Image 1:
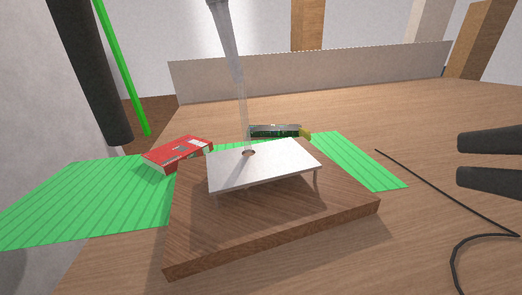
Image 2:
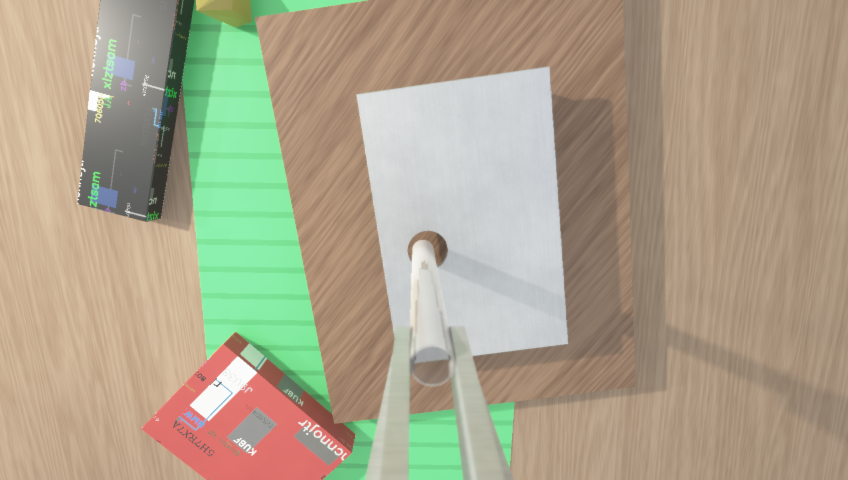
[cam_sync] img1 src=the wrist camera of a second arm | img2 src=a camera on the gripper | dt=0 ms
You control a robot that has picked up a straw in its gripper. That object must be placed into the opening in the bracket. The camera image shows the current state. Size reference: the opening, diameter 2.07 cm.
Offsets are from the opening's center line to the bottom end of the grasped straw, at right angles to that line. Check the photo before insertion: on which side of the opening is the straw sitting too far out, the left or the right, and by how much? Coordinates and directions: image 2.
The left, 2.5 mm
